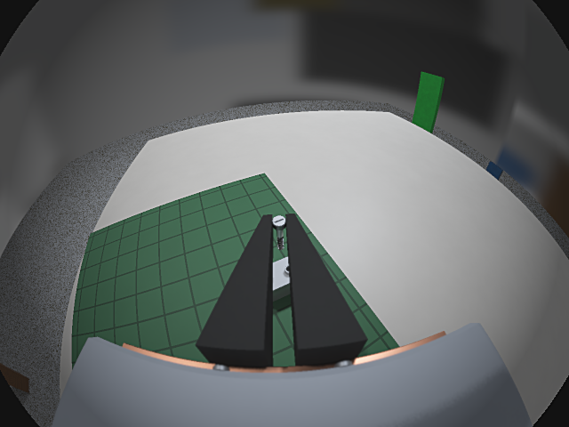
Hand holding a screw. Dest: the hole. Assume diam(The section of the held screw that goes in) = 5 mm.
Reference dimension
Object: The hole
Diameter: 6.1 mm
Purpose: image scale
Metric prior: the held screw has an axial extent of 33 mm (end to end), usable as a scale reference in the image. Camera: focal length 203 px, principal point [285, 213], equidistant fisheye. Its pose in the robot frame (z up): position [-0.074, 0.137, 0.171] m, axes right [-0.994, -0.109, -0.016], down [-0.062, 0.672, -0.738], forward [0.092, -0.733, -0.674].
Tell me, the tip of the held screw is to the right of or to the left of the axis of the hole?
left
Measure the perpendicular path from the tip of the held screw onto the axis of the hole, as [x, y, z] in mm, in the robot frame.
[-7.7, 8.0, 0.0]
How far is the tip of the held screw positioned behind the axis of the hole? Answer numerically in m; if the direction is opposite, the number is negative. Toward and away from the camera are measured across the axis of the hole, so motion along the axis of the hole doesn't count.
0.0089
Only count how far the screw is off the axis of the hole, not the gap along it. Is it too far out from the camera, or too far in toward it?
Too far out from the camera, 8.9 mm.
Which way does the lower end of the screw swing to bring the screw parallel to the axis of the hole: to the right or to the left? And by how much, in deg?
0 deg
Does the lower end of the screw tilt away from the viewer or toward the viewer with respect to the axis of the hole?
away
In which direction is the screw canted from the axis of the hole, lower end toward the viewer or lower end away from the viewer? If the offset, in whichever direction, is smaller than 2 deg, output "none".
away
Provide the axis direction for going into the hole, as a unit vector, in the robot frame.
[0.00, 0.00, -1.00]
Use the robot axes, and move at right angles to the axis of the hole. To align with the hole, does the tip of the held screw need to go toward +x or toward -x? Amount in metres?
-x, 0.0077 m
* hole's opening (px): [289, 268]
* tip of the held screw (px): [280, 247]
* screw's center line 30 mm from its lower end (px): [279, 223]
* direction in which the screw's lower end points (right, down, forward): [0.01, 0.66, 0.75]
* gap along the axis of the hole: 0.0180 m
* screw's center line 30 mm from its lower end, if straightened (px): [279, 220]
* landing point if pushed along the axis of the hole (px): [281, 260]
